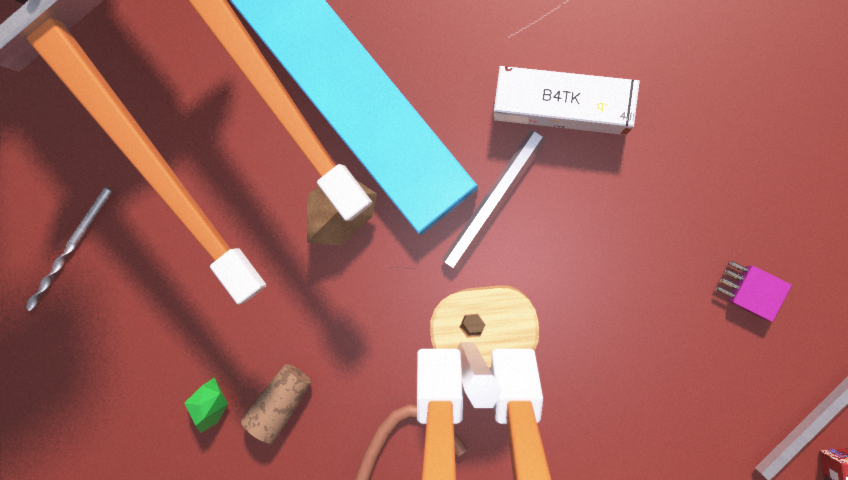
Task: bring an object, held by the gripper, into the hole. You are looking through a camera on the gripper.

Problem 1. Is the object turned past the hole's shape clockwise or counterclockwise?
clockwise
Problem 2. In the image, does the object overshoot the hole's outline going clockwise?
Yes.
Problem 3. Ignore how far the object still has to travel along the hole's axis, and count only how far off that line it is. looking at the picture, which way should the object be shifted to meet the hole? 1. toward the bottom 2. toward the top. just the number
2
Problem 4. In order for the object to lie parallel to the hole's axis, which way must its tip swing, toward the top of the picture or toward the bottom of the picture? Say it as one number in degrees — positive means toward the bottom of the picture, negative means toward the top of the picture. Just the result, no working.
1
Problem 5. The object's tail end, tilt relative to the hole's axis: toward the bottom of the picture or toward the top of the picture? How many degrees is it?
1° down
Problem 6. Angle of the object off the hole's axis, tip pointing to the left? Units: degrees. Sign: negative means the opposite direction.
6
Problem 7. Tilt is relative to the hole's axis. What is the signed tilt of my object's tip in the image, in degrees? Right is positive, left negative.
-6°
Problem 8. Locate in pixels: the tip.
(467, 353)
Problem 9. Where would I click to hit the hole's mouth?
(472, 326)
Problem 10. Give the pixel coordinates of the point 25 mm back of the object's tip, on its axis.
(472, 366)
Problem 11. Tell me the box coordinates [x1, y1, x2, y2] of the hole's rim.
[460, 314, 484, 338]
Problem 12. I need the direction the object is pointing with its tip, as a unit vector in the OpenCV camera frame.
[0.00, 0.02, 1.00]
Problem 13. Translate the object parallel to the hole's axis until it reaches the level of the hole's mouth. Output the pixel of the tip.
(473, 339)
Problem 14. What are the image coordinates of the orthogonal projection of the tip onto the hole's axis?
(465, 337)
